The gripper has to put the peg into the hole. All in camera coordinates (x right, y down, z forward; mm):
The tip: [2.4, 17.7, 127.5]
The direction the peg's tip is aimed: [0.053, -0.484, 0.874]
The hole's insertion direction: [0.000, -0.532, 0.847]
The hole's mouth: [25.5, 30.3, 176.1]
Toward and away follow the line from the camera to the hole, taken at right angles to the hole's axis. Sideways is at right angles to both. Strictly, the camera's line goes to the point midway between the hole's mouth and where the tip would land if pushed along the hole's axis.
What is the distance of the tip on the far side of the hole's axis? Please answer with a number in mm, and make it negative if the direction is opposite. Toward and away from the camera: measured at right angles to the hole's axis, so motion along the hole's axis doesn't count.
-39
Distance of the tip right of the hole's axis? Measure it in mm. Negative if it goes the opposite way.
-18
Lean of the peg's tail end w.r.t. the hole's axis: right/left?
Left
